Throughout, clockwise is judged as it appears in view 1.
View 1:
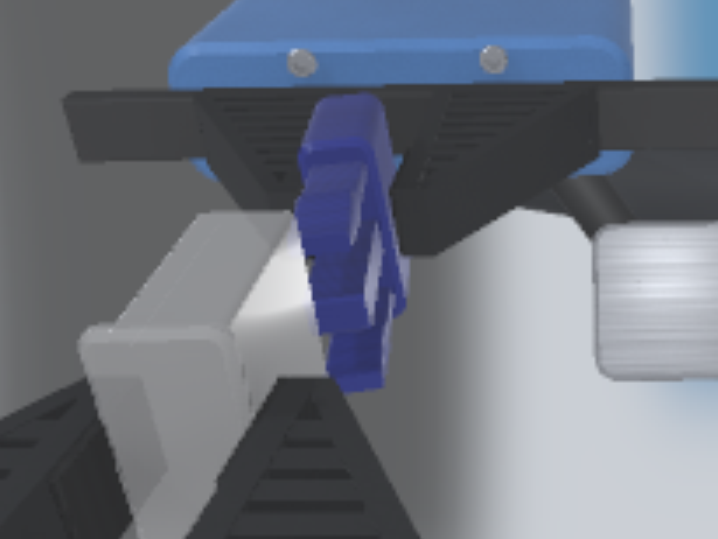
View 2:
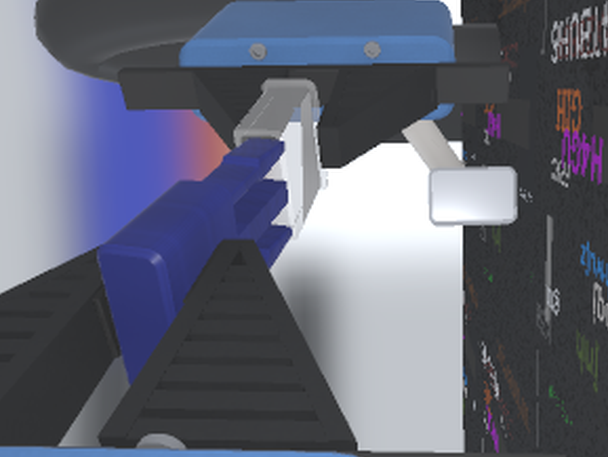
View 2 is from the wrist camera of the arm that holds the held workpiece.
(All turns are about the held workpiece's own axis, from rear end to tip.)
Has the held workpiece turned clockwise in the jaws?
no
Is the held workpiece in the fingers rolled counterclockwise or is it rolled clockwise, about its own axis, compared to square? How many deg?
3 degrees counterclockwise
